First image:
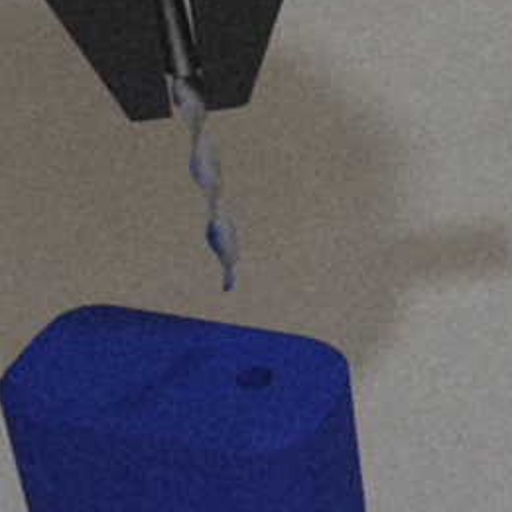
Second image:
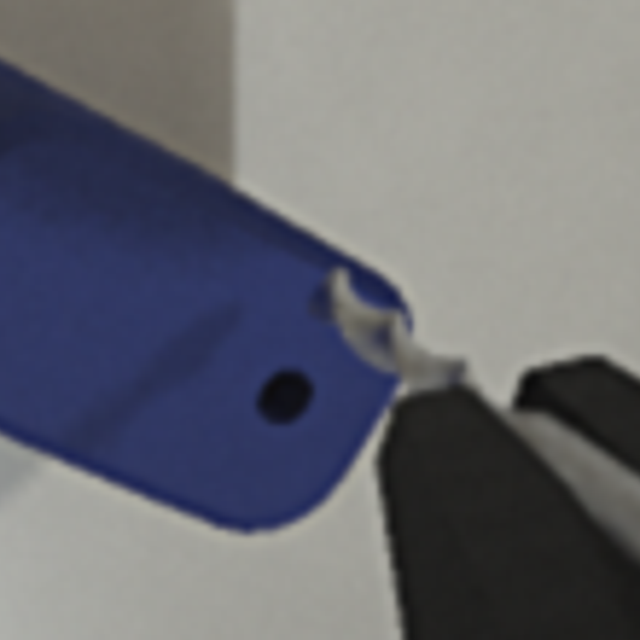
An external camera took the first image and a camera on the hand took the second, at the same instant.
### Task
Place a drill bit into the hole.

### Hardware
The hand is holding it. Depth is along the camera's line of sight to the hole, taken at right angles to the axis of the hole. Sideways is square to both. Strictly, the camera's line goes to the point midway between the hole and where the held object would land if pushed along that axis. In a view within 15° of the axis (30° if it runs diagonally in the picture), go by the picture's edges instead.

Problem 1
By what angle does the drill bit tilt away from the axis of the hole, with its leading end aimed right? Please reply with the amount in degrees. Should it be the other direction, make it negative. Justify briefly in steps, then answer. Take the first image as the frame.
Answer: Leading end at (232, 282)
30 mm back along its center line: (180, 59)
If it were straight, that would be at (196, 56)
The difference has a component of 16.5 px left
At about 9.2 px/mm, that's 16.5 / 9.2 = 1.8 mm
Its rear end leans asin(1.8 / 30) = 3° that way, so its leading end points right
Answer: 3
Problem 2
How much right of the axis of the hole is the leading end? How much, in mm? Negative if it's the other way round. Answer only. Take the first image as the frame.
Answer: -0.7
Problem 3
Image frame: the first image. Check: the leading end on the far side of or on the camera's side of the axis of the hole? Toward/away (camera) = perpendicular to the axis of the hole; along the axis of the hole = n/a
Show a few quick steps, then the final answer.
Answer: The first image: leading end at (232, 282), hole at (253, 378)
The second image: leading end at (326, 292), hole at (285, 397)
Let g be the gap along the axis, d the offset away from the first image's camera, and s the offset to the right in the first image
s ≈ -0.7 mm
In the first image it looks 11.7 mm out along the axis: 0.81 g + 0.59 d = 11.7
In the second image it looks -2.7 mm out along the axis: 0.54 g - 0.58 d + 0.62 s = -2.7
Solving: g = 6.9 mm, d = 10.3 mm
Answer: far side
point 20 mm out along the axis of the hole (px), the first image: (231, 234)
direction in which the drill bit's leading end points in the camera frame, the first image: [0.10, 0.80, 0.60]
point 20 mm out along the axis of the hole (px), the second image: (412, 503)
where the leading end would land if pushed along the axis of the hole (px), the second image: (285, 265)
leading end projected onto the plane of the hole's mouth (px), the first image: (240, 329)
